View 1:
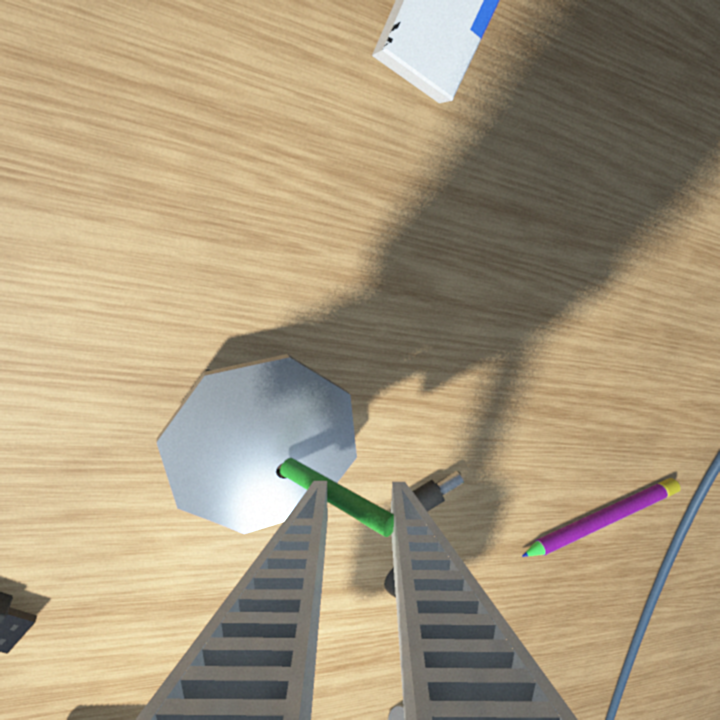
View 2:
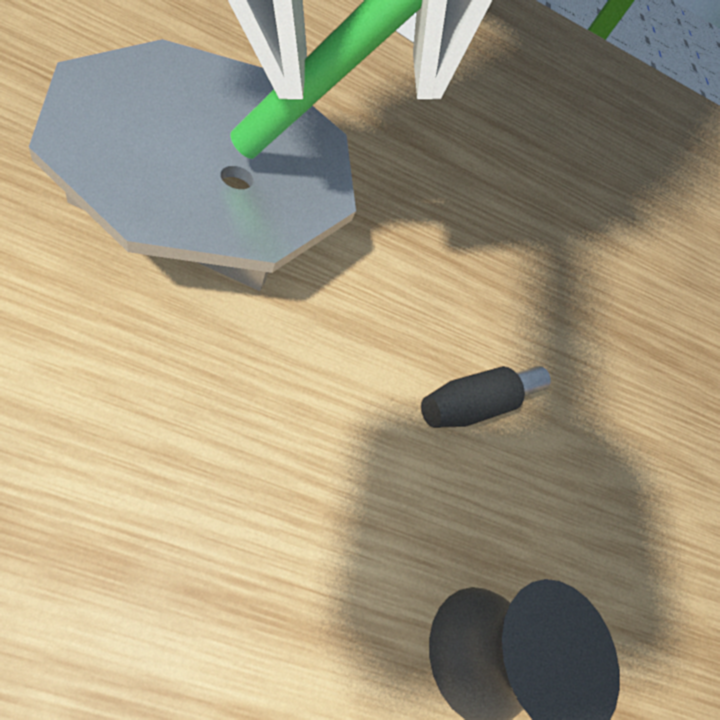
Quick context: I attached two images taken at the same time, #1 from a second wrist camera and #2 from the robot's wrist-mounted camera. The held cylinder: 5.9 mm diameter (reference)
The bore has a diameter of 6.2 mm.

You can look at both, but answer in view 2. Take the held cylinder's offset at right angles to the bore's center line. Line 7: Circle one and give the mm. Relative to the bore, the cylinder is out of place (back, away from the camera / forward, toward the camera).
Back, away from the camera, 4 mm
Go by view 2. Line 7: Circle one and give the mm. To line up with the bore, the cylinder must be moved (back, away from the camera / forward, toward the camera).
Forward, toward the camera, 4 mm
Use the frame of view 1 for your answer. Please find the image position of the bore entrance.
(285, 470)
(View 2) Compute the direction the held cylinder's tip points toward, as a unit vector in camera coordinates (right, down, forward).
[-0.76, 0.34, 0.56]
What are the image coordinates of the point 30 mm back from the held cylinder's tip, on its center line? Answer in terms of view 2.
(366, 28)
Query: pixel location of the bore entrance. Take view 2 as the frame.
(237, 177)
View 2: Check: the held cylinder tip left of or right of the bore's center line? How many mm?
0 mm
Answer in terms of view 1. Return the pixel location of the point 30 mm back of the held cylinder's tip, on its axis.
(363, 510)
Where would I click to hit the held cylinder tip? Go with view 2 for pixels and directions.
(243, 144)
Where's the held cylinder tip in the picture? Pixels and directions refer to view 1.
(287, 466)
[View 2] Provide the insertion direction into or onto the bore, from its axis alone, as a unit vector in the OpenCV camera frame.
[-0.33, 0.48, 0.81]
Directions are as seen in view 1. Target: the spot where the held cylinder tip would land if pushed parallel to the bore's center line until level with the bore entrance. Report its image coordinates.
(285, 459)
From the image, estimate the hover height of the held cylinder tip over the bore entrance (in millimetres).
4 mm
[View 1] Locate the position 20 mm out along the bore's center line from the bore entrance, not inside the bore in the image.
(299, 511)
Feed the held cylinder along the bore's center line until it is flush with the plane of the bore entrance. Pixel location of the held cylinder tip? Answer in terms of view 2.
(240, 162)
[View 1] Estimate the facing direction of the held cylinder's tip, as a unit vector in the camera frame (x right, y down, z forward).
[-0.76, -0.25, 0.61]
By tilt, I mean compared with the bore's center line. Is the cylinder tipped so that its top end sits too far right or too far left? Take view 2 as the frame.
right
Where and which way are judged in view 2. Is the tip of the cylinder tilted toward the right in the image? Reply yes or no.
no
